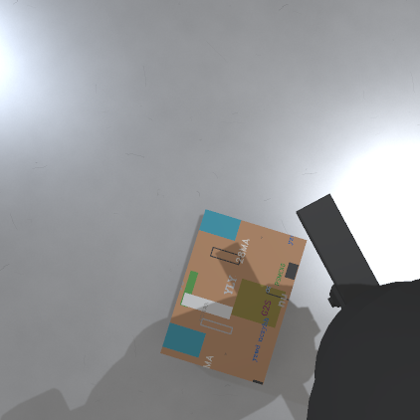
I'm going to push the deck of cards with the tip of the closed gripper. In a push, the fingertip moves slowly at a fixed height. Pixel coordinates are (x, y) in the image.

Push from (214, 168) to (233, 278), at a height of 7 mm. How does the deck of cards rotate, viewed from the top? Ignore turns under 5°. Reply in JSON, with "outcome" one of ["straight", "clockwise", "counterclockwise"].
{"outcome": "straight"}
